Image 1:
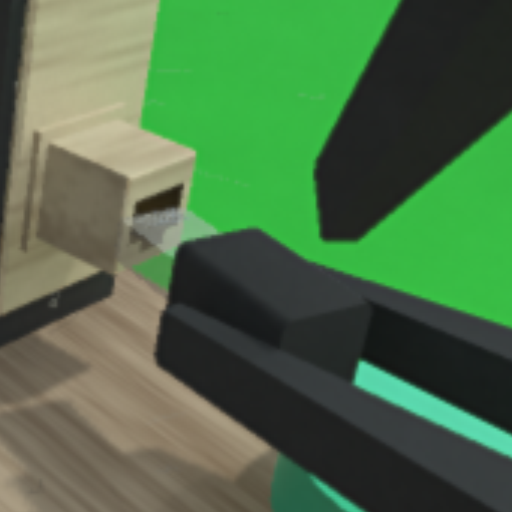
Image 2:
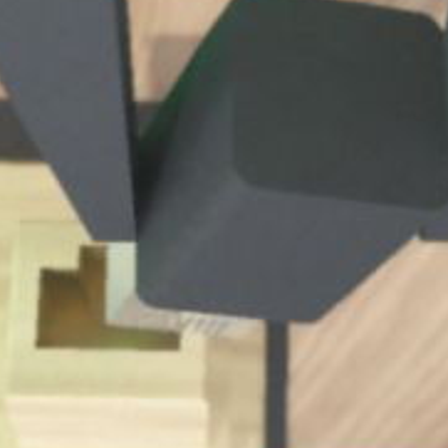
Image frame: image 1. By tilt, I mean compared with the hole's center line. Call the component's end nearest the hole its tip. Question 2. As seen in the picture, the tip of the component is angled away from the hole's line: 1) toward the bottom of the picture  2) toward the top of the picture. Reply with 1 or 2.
2
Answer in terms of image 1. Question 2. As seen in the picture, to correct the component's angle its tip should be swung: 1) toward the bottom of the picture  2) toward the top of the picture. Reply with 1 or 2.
1
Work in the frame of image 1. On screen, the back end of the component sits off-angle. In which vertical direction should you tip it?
Up
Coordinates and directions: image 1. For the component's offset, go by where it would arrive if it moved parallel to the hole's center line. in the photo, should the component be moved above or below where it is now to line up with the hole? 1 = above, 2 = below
1
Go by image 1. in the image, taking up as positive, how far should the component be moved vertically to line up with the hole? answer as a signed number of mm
+3.0 mm
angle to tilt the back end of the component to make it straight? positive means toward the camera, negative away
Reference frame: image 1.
-15°
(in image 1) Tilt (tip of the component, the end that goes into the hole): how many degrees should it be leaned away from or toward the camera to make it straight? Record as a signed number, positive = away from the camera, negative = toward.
-15°
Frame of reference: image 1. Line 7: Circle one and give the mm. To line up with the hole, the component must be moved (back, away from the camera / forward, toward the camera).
Back, away from the camera, 4.6 mm
